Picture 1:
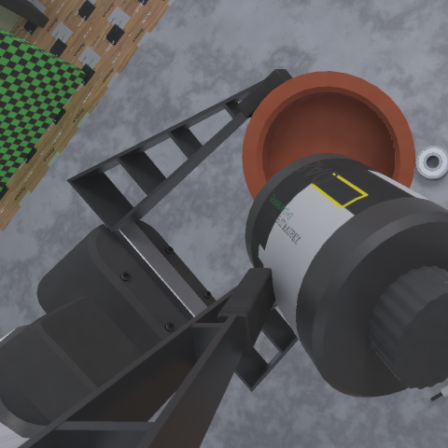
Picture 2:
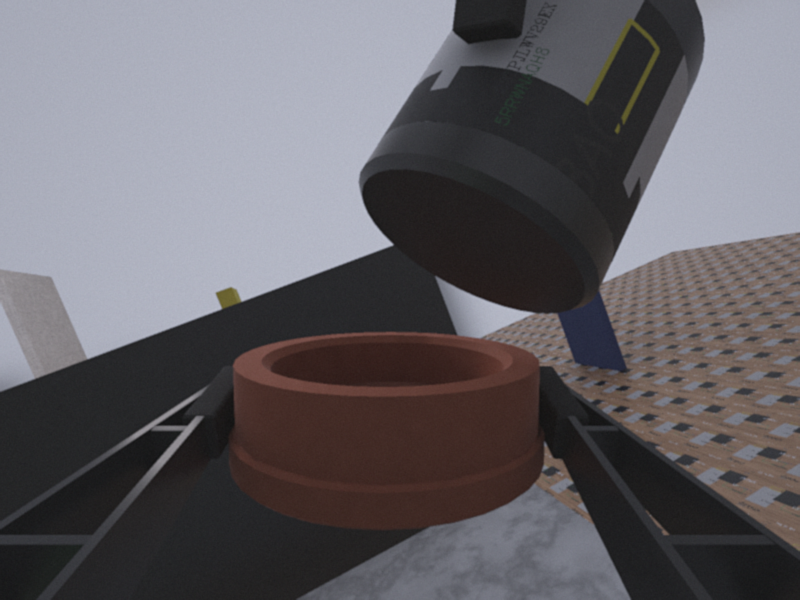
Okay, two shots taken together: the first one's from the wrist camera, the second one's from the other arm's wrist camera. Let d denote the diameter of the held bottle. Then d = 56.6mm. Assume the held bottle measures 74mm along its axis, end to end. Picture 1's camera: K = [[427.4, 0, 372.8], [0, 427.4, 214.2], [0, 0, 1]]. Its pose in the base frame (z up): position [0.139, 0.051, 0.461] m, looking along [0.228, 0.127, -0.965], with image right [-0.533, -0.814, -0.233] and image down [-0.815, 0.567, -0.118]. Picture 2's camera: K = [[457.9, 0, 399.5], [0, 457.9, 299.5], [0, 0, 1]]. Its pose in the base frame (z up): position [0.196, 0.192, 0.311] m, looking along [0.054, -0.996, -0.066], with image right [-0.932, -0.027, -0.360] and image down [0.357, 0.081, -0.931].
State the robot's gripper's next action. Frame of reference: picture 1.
Tilt the held bottle's back end 32° left and 12° up in the image, pivoting on its leading end. Shift the held bottle 1 mm right and 22 mm up in the image. Then push it straight in.
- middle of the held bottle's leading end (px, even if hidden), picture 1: x=318, y=224
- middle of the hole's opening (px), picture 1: x=327, y=161
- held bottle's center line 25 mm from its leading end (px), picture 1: x=349, y=253
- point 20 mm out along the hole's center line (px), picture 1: x=321, y=164
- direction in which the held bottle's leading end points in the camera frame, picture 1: [-0.51, -0.36, 0.78]
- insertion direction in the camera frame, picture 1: [0.03, -0.18, 0.98]
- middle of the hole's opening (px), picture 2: x=387, y=354
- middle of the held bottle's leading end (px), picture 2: x=465, y=251
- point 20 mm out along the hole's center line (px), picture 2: x=387, y=275
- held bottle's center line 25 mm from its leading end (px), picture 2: x=514, y=162
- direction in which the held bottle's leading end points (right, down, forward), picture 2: [-0.49, 0.84, -0.23]
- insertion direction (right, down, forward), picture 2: [0.00, 1.00, 0.08]
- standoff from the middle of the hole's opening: 26 mm
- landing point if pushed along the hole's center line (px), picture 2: x=463, y=366
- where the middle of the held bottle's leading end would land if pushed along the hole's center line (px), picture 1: x=327, y=212
